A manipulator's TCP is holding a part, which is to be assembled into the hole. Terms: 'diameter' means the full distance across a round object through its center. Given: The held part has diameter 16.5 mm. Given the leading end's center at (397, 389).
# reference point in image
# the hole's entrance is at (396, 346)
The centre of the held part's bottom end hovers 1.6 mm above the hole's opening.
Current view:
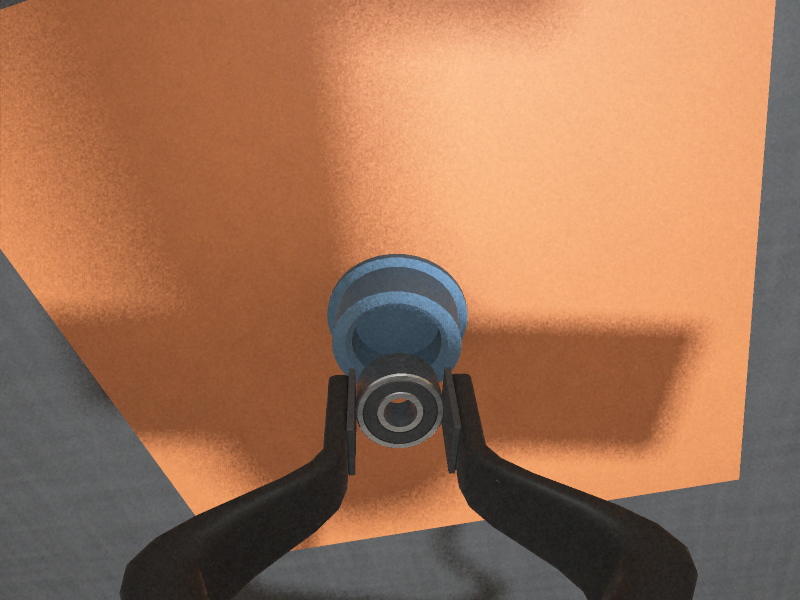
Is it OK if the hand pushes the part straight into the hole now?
No. Tilt the part's rear end 4° left and 10° away from the camera, pivoting on its leading end. Move the part 9.4 mm towards the camera. Then slide it straight in.
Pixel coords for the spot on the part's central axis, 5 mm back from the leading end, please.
(399, 403)
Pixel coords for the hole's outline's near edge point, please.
(397, 308)
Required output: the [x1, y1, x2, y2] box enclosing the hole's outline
[351, 309, 441, 381]
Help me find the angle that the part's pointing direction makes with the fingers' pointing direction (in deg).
12°
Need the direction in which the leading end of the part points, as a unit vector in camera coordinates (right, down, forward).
[-0.06, -0.39, 0.92]
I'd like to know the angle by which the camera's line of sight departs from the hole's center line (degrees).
37°
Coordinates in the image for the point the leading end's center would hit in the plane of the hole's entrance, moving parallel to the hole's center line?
(397, 384)
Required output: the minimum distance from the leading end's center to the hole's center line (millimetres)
9.4 mm
